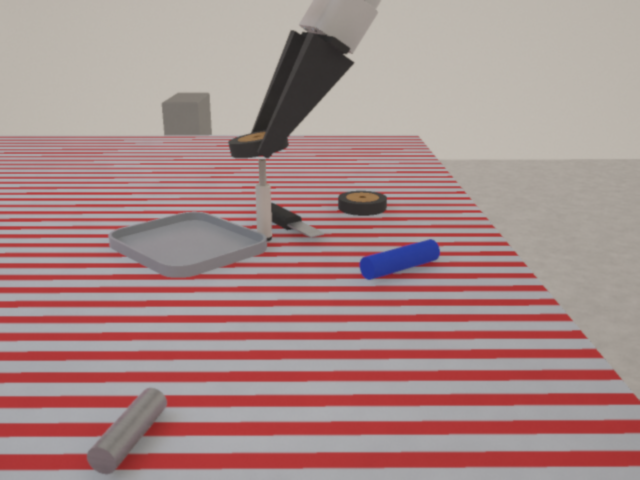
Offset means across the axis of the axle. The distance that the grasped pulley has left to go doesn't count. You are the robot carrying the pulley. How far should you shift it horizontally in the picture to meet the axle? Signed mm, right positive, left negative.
+1.4 mm

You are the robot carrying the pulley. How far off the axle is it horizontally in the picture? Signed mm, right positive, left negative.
-1.4 mm

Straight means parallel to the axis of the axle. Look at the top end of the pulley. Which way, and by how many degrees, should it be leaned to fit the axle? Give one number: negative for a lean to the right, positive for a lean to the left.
-10°

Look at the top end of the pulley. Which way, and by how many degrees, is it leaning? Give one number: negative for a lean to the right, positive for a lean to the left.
+10°
